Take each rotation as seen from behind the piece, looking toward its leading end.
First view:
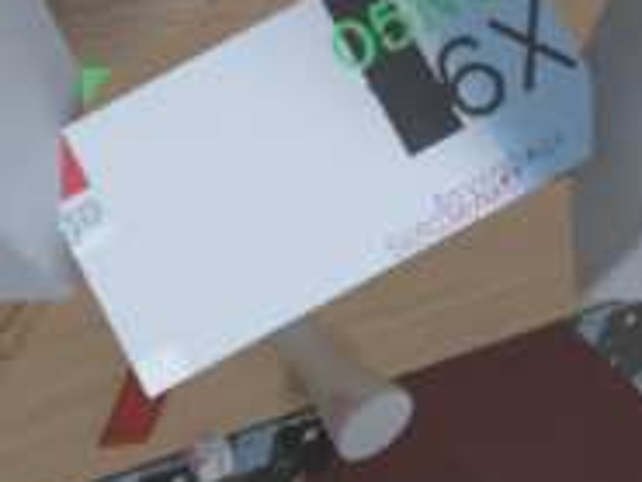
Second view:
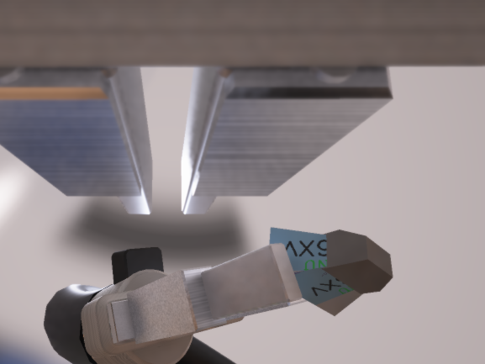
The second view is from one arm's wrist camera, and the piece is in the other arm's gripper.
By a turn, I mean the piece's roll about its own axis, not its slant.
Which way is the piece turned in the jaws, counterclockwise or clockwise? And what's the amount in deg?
Counterclockwise, 29 degrees
